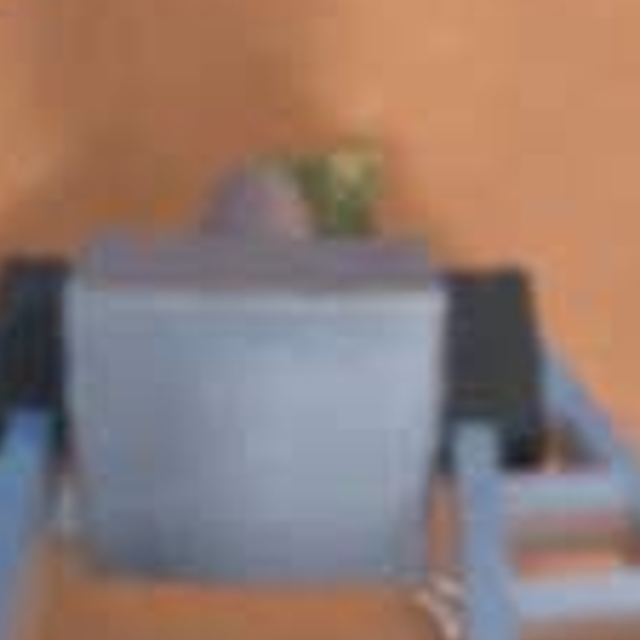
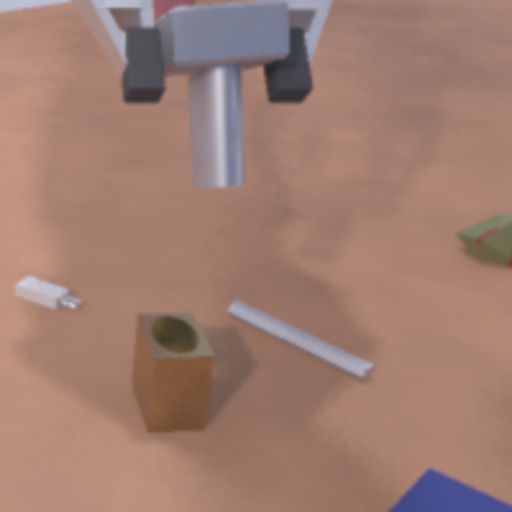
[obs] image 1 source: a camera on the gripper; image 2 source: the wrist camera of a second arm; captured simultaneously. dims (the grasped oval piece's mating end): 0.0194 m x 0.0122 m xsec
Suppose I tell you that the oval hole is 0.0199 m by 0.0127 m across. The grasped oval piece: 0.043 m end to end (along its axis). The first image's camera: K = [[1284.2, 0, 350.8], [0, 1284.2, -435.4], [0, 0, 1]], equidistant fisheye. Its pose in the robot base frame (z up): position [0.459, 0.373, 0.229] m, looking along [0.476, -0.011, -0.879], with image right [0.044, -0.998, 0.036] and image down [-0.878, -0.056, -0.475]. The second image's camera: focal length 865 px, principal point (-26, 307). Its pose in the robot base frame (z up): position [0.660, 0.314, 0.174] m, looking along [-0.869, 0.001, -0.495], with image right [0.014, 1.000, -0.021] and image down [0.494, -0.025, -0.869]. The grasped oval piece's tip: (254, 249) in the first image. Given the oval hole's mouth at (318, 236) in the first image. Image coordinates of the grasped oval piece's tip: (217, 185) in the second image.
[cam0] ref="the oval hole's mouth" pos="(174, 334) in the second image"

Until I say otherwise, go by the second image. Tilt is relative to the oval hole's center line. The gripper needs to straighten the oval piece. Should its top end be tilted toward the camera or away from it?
toward
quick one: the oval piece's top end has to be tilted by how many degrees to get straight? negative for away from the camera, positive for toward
+19°
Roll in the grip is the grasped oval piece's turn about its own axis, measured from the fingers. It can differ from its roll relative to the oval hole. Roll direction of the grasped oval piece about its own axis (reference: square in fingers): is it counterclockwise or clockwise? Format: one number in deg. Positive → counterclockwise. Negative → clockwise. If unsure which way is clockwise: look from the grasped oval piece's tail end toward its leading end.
-1
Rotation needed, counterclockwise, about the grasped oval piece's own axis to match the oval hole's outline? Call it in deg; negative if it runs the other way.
-1
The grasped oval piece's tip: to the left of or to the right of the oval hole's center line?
right
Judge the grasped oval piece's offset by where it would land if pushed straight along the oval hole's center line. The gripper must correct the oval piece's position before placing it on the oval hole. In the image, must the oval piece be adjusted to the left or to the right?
To the left
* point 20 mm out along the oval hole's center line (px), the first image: (320, 240)
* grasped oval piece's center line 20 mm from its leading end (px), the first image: (254, 330)
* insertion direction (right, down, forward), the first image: [-0.04, 0.48, 0.88]
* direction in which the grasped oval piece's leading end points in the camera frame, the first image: [-0.07, 0.14, 0.99]
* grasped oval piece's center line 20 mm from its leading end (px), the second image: (215, 105)
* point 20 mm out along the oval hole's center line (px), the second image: (181, 270)
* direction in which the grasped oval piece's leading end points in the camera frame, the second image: [0.08, 0.98, 0.16]
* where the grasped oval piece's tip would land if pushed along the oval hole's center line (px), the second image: (199, 332)
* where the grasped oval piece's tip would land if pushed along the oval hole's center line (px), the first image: (266, 237)
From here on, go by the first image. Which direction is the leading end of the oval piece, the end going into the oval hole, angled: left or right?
left
